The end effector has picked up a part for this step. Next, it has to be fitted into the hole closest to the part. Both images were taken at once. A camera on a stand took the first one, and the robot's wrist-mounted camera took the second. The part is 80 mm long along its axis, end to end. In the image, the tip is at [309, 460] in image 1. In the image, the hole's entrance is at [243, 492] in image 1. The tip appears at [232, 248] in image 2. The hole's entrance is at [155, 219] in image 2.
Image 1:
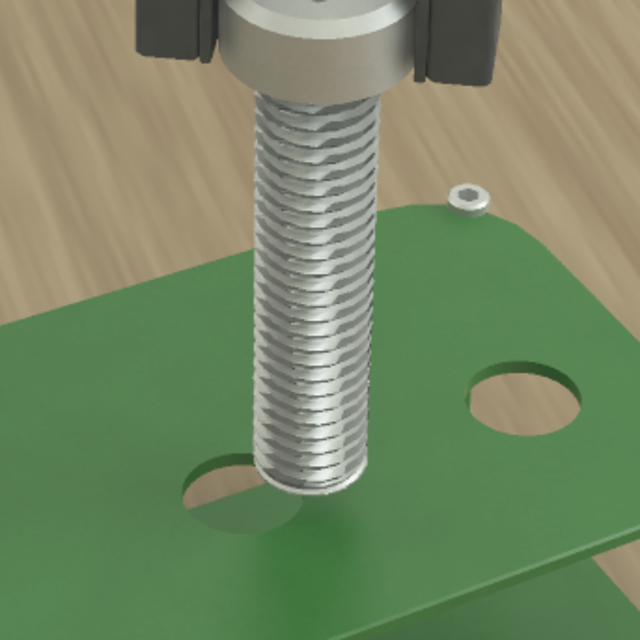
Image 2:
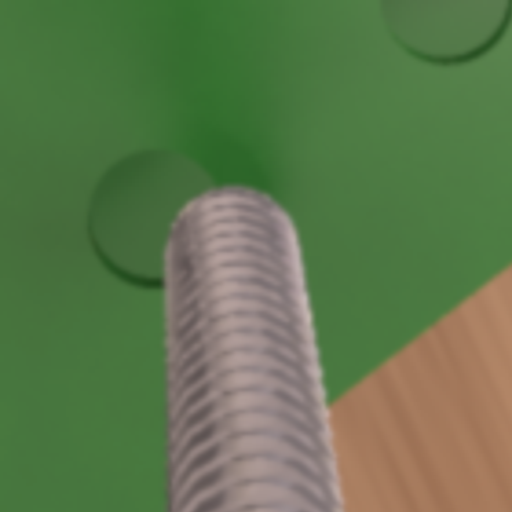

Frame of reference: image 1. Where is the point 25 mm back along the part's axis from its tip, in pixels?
[312, 320]
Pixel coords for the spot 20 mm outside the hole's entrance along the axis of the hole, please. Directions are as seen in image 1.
[244, 379]
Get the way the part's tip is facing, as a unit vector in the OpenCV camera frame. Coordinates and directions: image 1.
[-0.04, 0.79, 0.62]
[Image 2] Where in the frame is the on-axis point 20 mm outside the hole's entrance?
[154, 325]
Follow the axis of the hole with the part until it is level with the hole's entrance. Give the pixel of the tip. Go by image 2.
[229, 215]
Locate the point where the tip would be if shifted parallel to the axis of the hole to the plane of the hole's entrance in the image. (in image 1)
[308, 498]
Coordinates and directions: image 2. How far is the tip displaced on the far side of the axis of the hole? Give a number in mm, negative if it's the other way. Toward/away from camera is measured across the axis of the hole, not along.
0.0
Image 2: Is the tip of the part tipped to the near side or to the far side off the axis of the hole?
Near side
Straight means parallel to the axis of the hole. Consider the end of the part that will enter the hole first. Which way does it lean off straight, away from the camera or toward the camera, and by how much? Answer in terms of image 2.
Toward the camera, 2°
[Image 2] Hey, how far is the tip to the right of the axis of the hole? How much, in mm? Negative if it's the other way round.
9.1
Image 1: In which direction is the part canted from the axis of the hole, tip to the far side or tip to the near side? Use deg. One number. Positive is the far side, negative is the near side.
2
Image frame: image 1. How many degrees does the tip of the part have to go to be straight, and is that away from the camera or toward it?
2°, toward the camera
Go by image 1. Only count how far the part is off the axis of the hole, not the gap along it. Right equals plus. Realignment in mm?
-9.0 mm
